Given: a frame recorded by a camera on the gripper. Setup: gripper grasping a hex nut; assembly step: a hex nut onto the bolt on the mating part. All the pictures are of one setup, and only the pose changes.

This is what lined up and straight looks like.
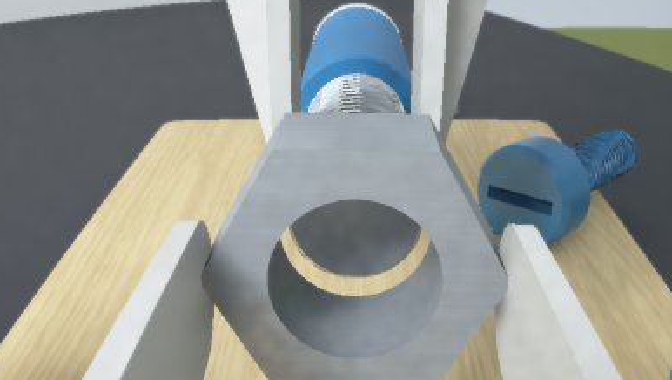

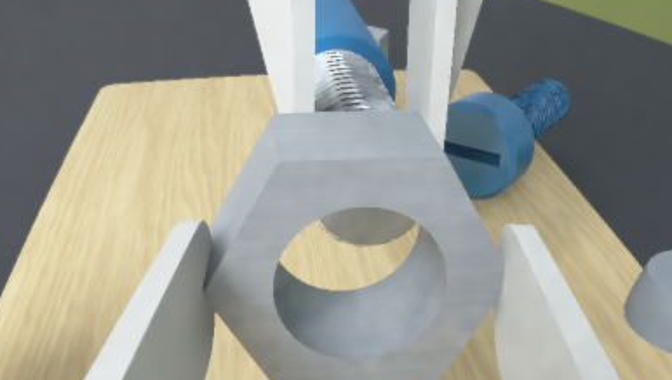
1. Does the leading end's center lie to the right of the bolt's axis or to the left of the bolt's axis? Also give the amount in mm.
Left, 6 mm
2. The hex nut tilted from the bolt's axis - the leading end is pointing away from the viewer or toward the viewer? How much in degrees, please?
0.0°
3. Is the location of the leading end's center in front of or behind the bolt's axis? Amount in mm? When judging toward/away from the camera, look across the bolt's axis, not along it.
In front, 5 mm

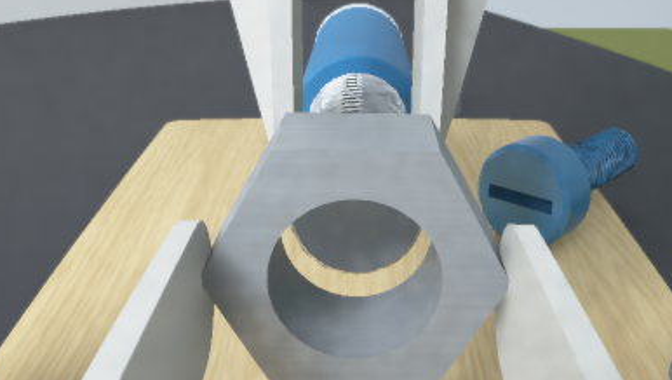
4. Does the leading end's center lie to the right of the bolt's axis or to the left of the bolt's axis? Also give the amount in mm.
0 mm
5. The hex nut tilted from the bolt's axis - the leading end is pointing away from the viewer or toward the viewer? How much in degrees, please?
Away, 0.1°
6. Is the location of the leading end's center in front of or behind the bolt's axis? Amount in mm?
0 mm

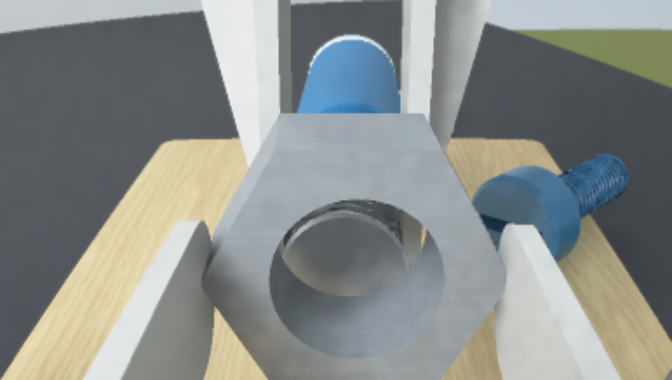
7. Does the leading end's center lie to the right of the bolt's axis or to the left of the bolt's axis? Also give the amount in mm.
Right, 1 mm
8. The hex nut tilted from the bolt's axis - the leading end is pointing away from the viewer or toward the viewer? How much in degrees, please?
Away, 0.3°
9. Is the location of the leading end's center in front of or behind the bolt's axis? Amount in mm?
In front, 12 mm

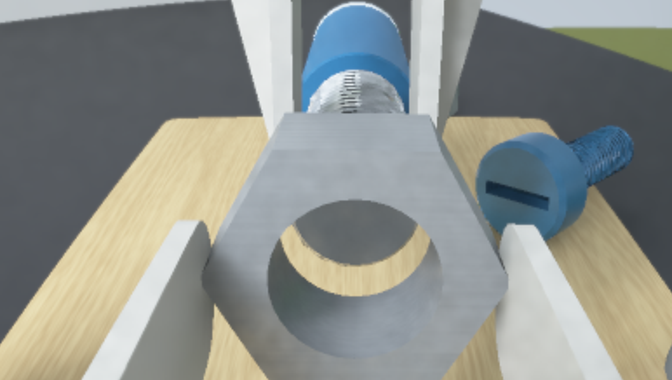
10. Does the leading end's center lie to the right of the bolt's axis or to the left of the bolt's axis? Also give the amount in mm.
0 mm
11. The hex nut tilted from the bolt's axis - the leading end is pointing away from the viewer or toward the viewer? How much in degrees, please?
0.0°
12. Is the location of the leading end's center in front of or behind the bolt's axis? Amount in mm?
0 mm

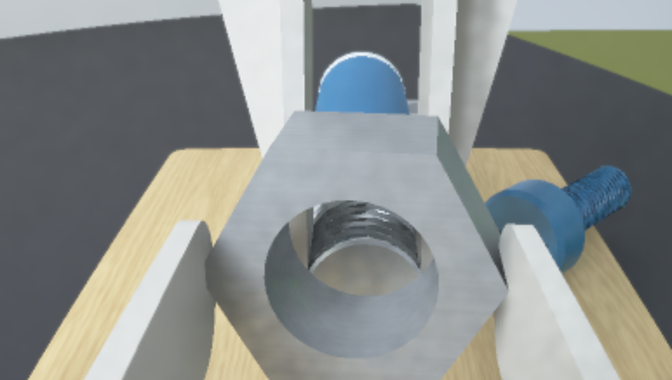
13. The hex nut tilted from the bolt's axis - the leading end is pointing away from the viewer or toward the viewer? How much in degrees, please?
Toward, 0.3°
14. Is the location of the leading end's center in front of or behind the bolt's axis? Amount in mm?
In front, 19 mm

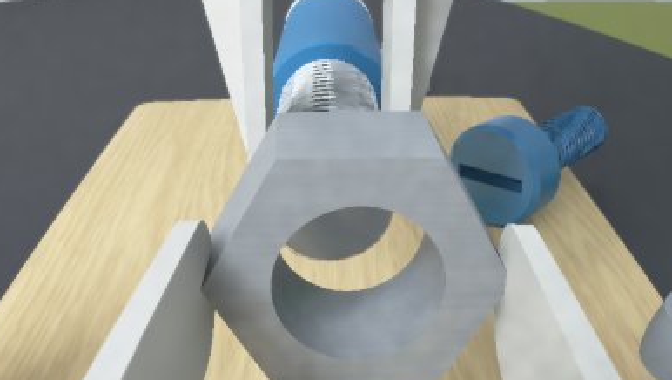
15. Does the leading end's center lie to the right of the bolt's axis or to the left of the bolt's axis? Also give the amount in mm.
Right, 3 mm
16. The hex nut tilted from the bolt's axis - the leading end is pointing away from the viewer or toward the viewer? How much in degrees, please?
Toward, 2.1°
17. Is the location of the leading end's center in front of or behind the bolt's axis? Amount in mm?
0 mm

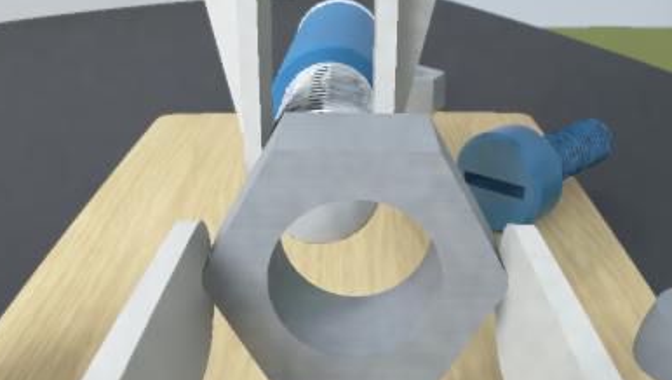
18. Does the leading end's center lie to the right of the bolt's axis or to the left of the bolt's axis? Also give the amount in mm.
Right, 7 mm
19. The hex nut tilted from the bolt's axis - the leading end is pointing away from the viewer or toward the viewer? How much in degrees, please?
0.0°
